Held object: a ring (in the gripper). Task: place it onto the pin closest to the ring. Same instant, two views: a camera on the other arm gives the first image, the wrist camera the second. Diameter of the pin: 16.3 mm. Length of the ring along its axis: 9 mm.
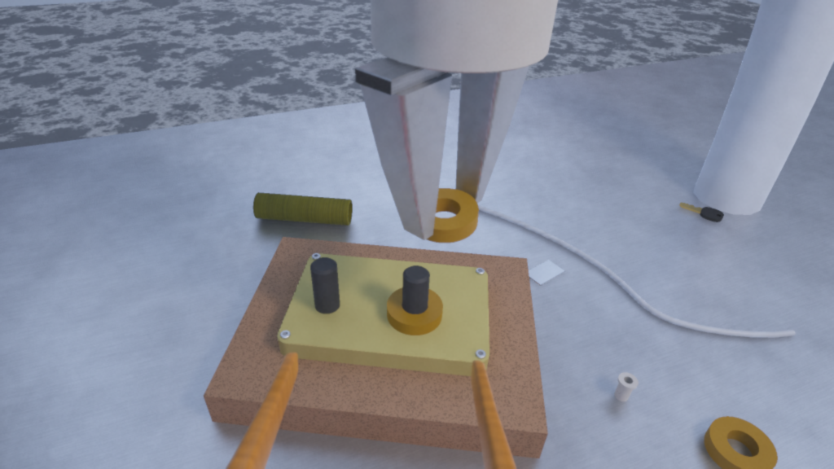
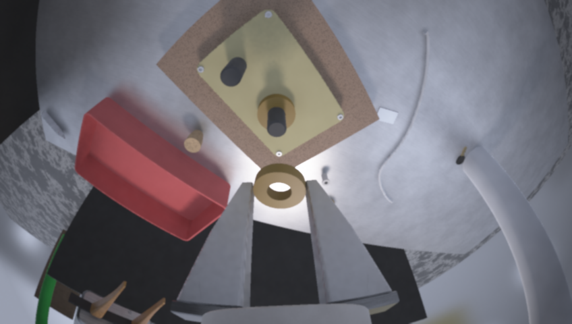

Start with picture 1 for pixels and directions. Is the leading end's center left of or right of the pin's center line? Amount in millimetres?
right, 13.7 mm

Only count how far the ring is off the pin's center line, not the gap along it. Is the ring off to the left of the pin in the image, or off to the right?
It's off to the right.

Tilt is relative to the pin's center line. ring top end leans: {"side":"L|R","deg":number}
{"side":"L","deg":3.2}

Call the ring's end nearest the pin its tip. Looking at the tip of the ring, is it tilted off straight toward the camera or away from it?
Away

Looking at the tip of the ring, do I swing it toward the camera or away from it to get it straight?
Toward

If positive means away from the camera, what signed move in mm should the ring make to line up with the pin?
+8.8 mm
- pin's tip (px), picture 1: (416, 272)
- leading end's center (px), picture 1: (444, 221)
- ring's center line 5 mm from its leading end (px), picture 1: (444, 214)
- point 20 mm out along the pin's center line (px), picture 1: (417, 246)
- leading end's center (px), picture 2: (280, 182)
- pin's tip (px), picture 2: (276, 129)
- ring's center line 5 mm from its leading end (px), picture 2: (279, 187)
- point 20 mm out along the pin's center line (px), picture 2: (277, 143)
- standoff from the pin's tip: 44.8 mm
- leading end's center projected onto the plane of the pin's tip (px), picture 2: (278, 146)
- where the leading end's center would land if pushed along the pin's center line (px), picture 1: (438, 283)
